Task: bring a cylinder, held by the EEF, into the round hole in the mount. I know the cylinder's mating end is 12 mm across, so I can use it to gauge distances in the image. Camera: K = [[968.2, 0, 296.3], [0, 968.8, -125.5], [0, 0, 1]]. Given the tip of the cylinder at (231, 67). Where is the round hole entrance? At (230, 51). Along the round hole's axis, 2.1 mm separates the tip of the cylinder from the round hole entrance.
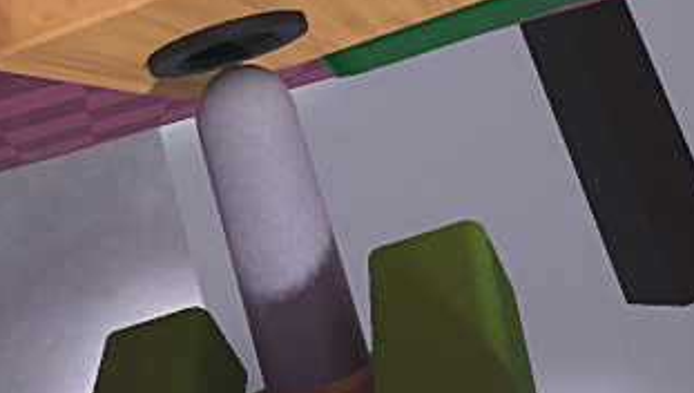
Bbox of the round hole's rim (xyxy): [182, 34, 278, 68]
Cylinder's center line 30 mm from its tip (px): (305, 326)
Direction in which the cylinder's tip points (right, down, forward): [-0.29, -0.90, 0.33]
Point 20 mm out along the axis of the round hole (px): (277, 215)
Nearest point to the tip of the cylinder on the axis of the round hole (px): (235, 67)
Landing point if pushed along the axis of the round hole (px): (227, 50)
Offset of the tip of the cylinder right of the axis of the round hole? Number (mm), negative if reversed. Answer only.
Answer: 0
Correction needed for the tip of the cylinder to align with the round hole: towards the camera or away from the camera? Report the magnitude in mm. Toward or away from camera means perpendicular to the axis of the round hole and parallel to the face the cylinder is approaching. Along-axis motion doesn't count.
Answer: Away, 1 mm
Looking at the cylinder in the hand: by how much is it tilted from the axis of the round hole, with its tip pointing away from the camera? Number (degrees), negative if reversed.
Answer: 0
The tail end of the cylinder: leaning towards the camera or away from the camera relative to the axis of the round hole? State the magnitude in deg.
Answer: 0°
